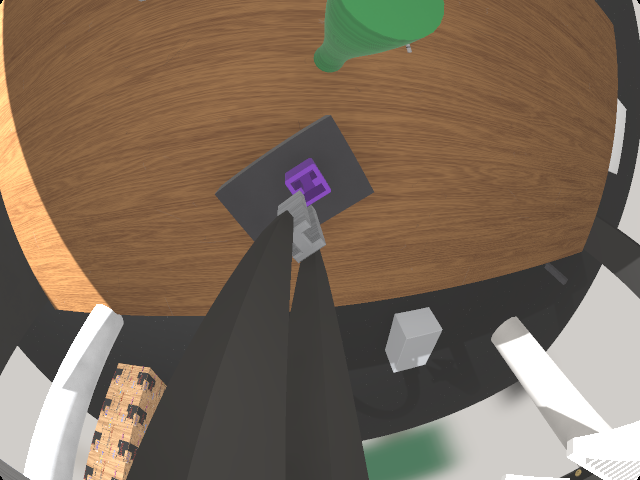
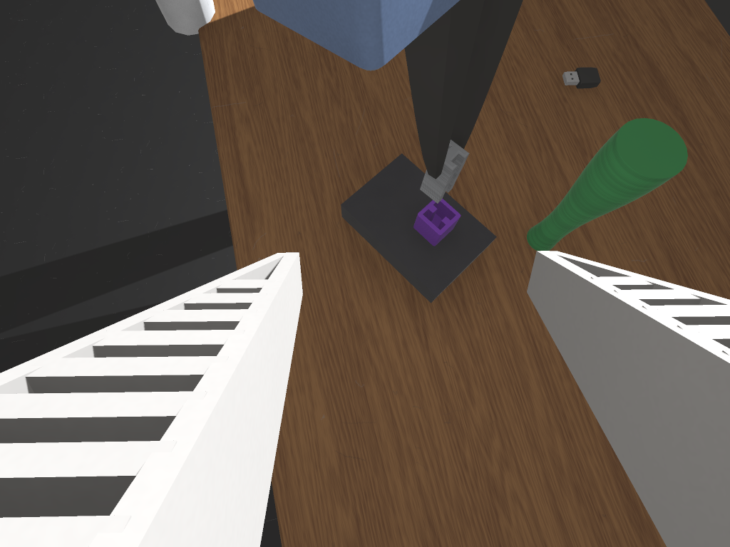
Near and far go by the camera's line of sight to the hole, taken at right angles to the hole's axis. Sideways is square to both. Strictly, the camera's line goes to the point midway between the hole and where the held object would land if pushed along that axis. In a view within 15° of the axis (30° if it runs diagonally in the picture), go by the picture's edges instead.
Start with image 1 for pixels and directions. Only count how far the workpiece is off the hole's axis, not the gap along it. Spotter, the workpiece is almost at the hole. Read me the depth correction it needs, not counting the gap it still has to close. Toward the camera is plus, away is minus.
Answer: +3.5 mm
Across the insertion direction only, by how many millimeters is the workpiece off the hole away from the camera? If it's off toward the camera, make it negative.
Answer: +3.5 mm
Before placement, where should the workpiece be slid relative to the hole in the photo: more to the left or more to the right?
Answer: It should be slid more to the right.
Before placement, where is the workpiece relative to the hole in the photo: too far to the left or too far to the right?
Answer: It's too far to the left.
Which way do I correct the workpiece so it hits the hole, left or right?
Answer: right
